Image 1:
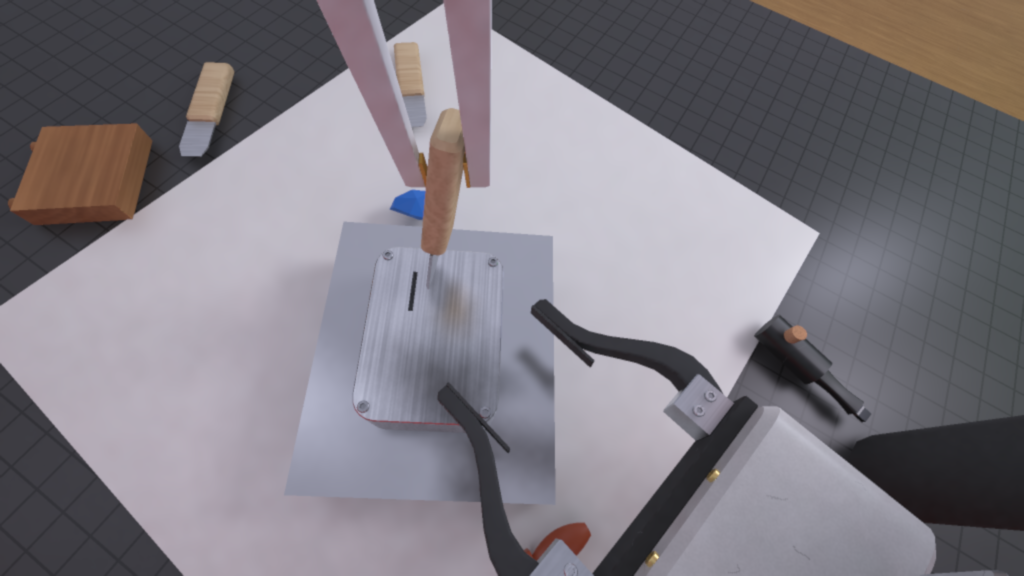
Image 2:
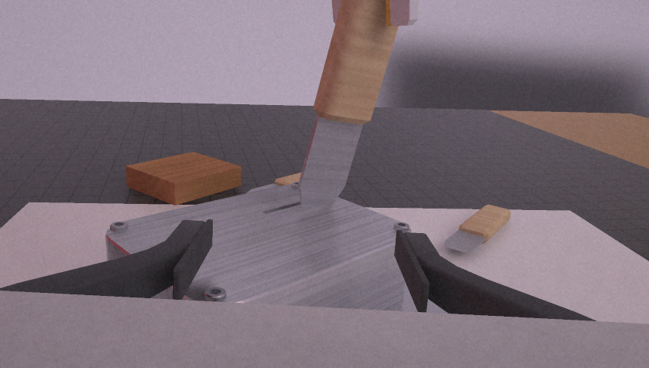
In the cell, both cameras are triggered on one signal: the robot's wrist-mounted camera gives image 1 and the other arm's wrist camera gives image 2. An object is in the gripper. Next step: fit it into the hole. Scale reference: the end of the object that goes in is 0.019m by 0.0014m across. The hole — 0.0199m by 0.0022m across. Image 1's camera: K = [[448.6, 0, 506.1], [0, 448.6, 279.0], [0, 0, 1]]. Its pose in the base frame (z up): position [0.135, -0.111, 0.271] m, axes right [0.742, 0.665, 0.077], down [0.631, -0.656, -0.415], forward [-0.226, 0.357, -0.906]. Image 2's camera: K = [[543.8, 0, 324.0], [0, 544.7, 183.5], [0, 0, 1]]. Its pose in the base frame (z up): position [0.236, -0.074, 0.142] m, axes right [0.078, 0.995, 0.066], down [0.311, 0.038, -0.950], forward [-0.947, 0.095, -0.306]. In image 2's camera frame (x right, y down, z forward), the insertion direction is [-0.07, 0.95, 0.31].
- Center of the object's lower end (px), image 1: [431, 278]
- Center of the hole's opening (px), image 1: [412, 290]
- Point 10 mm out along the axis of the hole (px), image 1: [410, 282]
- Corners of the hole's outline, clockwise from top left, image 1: [413, 271], [417, 271], [412, 311], [407, 310]
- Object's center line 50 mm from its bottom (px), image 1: [441, 207]
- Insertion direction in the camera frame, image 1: [-0.08, 0.42, 0.91]
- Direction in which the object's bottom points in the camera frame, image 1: [-0.21, 0.54, 0.82]
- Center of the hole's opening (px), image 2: [286, 206]
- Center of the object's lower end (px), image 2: [316, 206]
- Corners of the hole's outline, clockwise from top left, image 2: [261, 211], [305, 200], [309, 202], [265, 213]
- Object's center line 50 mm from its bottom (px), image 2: [357, 62]
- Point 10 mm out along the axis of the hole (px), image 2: [287, 179]
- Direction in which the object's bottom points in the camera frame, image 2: [-0.26, 0.92, 0.28]
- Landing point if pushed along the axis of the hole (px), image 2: [315, 210]
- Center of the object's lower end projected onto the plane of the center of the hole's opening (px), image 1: [431, 279]
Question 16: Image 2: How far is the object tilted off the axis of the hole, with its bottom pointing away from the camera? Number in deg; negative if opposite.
-1
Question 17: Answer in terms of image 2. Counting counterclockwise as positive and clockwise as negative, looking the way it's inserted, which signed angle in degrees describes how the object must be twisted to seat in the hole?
9°
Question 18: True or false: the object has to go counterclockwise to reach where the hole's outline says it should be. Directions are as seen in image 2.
True.
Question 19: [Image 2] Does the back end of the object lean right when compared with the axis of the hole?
Yes
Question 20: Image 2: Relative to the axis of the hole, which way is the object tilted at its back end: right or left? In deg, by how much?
Right, 11°
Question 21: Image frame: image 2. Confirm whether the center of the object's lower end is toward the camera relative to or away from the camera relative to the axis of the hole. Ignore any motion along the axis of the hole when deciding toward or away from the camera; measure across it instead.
Toward
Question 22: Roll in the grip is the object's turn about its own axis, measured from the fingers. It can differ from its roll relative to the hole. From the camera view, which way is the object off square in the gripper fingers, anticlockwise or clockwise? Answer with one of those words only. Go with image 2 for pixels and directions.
clockwise
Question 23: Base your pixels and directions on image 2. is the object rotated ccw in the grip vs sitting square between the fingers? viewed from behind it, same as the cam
no
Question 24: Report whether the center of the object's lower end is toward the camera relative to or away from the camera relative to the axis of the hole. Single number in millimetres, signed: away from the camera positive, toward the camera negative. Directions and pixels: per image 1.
3.5
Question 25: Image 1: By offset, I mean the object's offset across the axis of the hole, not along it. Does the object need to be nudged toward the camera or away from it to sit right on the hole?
Toward it
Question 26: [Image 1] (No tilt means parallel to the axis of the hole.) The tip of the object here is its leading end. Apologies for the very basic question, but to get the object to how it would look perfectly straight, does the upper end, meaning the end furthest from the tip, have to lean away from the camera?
No
